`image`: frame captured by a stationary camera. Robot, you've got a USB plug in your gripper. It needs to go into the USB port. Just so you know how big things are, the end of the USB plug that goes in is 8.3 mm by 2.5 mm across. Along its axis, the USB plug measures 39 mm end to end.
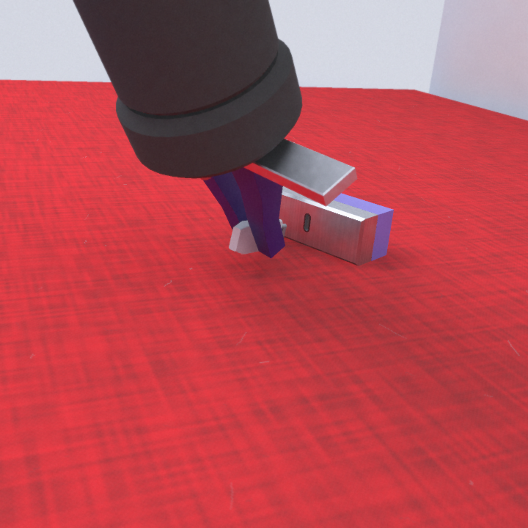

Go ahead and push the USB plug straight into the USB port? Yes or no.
No. Swing the USB plug's back end 5 degrees down in the image and 8 degrees away from the camera, pivoting on its tip. Turn it 4 degrees counterclockwise, as seen from its back end. Move the USB plug 0.8 mm up in the image. Then slide it straight in.
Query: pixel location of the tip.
(283, 231)
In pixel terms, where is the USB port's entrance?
(307, 222)
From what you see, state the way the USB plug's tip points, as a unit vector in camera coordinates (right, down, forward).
[0.60, -0.12, 0.79]
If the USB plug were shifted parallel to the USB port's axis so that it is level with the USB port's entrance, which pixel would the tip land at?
(307, 224)
